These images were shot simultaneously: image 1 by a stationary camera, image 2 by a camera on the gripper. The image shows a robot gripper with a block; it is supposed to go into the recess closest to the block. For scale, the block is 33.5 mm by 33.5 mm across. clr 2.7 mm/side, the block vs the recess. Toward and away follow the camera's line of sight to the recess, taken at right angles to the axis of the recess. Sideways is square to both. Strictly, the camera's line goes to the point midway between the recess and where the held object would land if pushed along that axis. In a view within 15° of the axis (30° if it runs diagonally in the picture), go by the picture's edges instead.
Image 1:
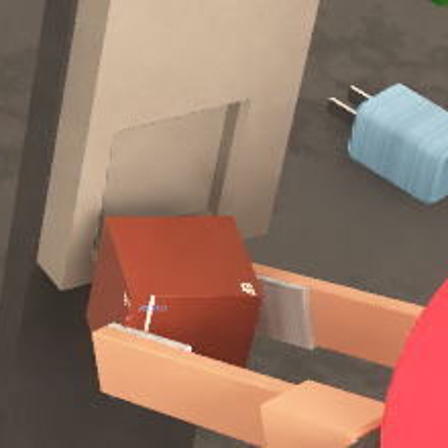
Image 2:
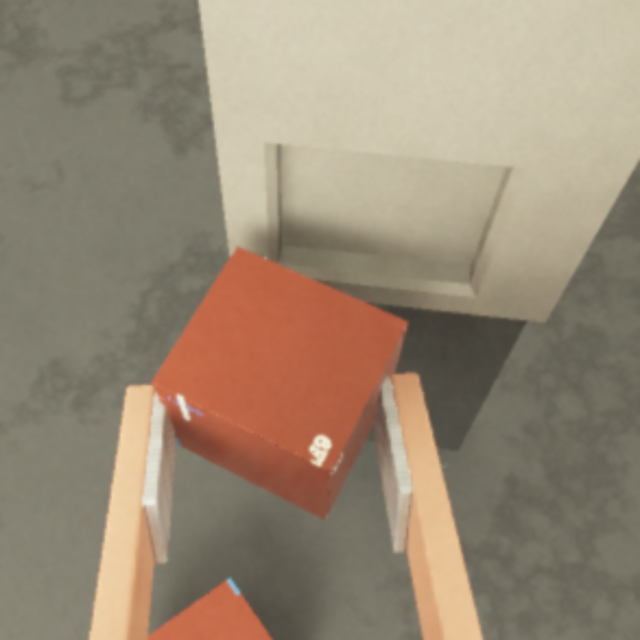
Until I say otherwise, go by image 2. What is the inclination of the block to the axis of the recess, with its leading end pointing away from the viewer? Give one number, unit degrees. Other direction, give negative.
-1
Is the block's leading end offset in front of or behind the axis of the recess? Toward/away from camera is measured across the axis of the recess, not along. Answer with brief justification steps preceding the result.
Image 2: leading end at (318, 324), recess at (381, 228)
Image 1: leading end at (158, 266), recess at (170, 180)
Let g be the gap along the axis, d the offset away from image 2's camera, and s the offset to the right in image 2
s ≈ -9.6 mm
In image 2 it looks 19.4 mm out along the axis: 0.83 g + 0.56 d + 0.02 s = 19.4
In image 1 it looks -17.4 mm across the axis (right is positive): -0.66 d + 0.76 s = -17.4
Solving: g = 13.3 mm, d = 15.3 mm
Final answer: behind
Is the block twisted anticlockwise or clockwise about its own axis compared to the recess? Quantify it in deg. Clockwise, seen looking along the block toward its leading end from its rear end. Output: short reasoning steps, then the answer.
Across its leading end, its midline runs from (242, 289) to (398, 360)
Matched to the recess, that would run from (242, 289) to (398, 360)
So it's rolled about 0°
Final answer: 0°
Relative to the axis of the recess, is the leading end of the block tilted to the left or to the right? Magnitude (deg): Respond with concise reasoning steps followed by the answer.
Leading end at (318, 324)
20 mm back along its center line: (270, 410)
If it were straight, that would be at (306, 420)
The difference has a component of 36.8 px to the left
At about 5.43 px/mm, that's 36.8 / 5.43 = 6.8 mm
Its rear end leans asin(6.8 / 20) = 20° that way, so its leading end points to the right
Final answer: right, 20°
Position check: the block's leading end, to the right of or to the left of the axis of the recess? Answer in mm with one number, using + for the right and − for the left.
-9.6
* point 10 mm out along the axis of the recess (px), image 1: (192, 203)
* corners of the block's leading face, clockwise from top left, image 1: (105, 216), (232, 215), (209, 313), (86, 315)
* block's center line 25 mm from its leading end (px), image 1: (181, 333)
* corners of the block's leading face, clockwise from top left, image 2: (237, 245), (408, 321), (389, 392), (247, 326)
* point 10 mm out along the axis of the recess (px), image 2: (376, 275)
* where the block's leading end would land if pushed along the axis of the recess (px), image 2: (326, 266)
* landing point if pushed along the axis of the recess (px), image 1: (131, 235)
